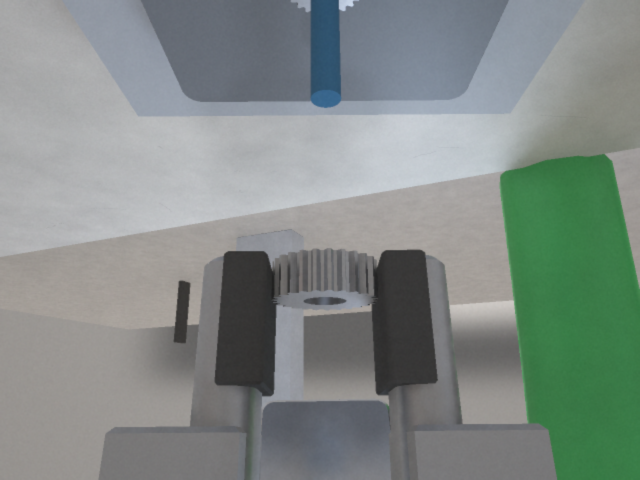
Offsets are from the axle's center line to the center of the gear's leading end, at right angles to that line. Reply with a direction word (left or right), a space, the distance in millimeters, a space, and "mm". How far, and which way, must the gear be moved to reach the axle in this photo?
right 0.7 mm
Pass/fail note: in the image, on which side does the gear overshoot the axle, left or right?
Left
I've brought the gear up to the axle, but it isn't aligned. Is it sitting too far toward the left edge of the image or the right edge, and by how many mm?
The left edge, 0.7 mm
